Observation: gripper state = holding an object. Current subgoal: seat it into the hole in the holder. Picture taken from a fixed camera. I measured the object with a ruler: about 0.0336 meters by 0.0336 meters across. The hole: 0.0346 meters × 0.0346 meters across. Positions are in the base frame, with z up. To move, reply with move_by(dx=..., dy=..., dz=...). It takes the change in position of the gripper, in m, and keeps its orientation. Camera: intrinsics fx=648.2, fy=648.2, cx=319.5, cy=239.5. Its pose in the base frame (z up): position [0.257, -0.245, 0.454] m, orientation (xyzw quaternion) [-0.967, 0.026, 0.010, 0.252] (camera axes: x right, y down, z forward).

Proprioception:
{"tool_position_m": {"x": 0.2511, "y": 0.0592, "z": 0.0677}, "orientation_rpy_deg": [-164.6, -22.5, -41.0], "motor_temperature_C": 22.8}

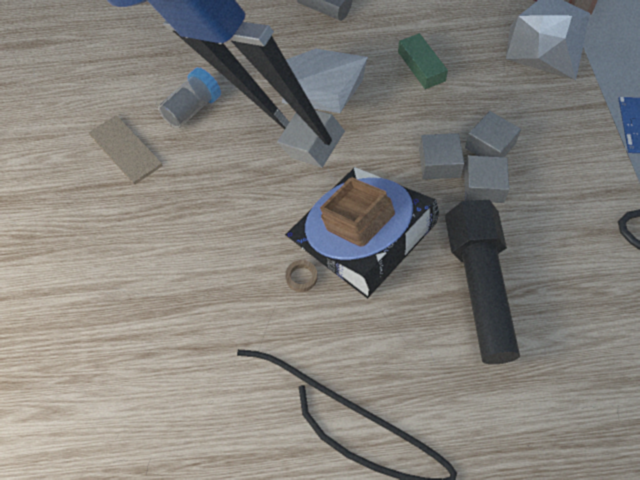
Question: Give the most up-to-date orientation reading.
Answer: [-164.6, -22.5, -41.0]

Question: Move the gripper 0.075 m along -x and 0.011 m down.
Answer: move_by(dx=-0.0750, dy=0.0000, dz=-0.0110)
